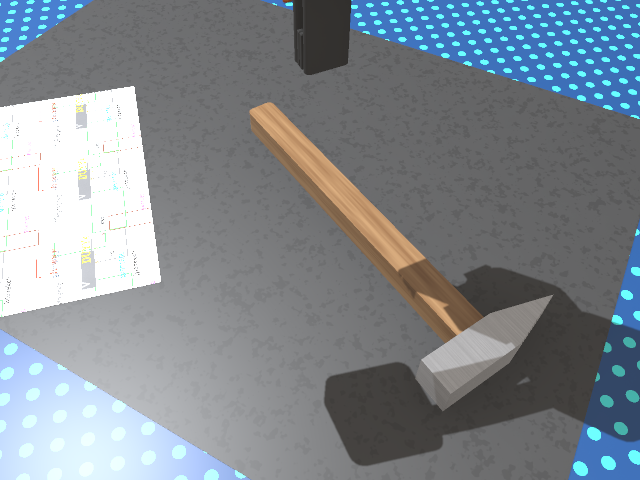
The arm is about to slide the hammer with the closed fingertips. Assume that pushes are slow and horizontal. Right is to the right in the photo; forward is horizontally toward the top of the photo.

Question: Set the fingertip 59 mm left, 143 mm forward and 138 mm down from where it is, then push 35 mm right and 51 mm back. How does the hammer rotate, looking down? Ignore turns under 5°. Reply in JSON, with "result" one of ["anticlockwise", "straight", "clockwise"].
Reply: {"result": "straight"}
